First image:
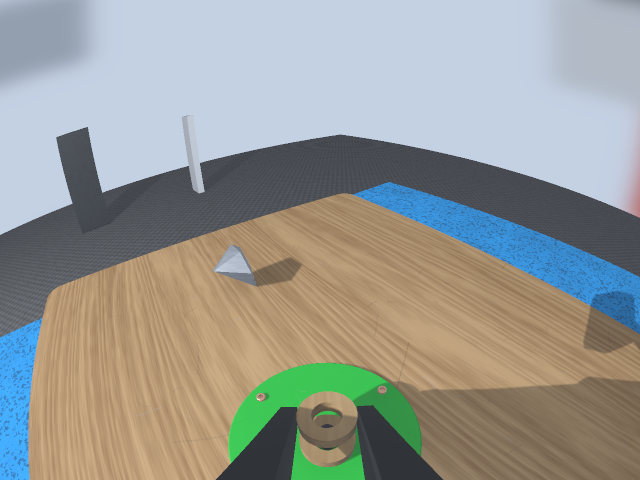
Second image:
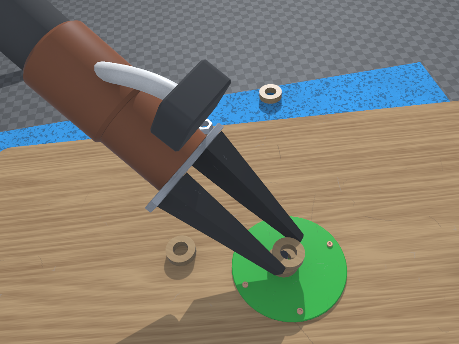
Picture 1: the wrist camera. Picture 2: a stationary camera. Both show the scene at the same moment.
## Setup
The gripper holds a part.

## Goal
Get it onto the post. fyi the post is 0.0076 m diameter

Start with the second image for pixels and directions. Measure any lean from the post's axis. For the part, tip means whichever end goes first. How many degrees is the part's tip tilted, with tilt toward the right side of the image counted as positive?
-4°
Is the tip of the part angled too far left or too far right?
Too far left
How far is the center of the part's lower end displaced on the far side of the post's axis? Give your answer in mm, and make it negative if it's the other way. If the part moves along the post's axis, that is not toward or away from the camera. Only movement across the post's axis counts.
-1.6
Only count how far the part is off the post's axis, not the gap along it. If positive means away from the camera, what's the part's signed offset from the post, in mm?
-1.6 mm
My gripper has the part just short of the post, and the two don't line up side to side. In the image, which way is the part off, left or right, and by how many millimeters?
Right, 3.4 mm
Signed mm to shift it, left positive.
3.4 mm
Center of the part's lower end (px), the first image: (327, 423)
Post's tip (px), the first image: (327, 431)
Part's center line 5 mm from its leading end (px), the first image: (327, 417)
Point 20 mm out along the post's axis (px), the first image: (326, 411)
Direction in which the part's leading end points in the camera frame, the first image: [0.05, 0.91, 0.42]
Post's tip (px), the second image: (283, 254)
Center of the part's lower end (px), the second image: (287, 256)
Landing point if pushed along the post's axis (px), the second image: (287, 256)
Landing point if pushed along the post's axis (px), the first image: (327, 424)
